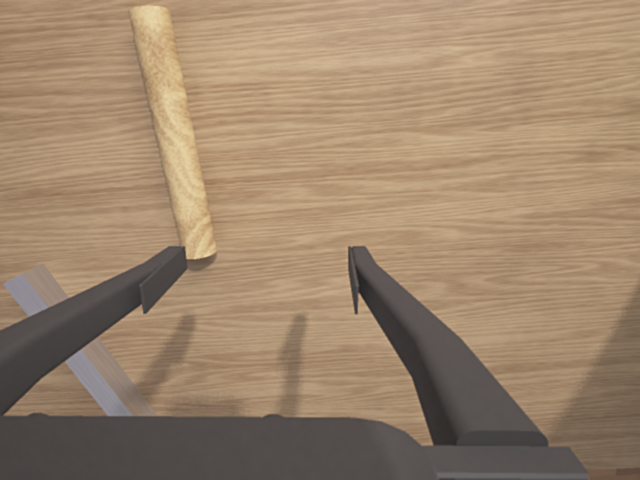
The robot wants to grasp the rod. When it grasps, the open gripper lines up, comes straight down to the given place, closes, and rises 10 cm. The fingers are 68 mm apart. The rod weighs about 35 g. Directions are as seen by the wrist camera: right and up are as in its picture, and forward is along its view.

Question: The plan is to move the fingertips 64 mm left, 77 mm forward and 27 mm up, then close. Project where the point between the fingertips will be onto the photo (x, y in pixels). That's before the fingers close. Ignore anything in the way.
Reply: (180, 208)

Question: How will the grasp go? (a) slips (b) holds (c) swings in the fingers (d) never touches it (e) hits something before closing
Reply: d
